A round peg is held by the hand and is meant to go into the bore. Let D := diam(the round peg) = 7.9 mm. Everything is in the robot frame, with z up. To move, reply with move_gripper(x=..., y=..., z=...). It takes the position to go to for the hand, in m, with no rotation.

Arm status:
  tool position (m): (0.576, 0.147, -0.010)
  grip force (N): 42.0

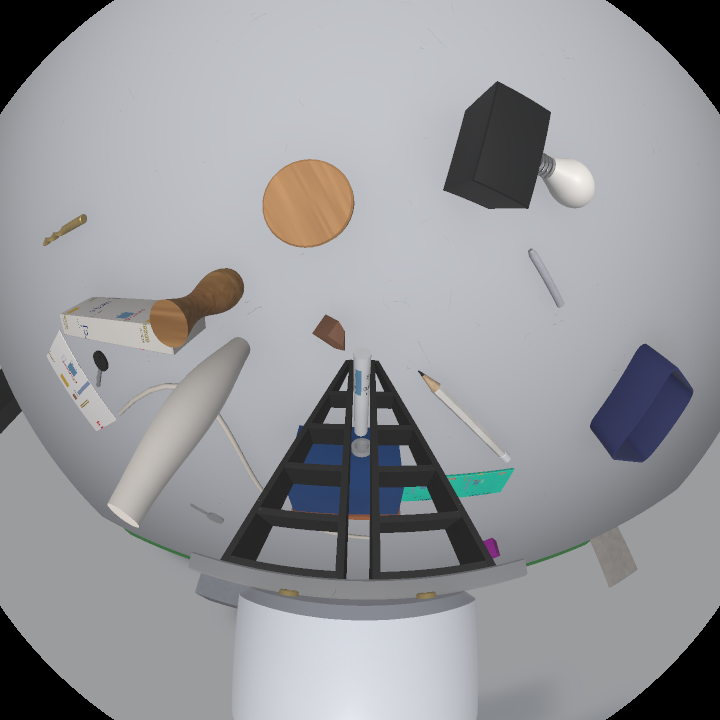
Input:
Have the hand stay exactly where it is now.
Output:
move_gripper(x=0.576, y=0.147, z=-0.010)
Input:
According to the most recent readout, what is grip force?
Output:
42.0 N
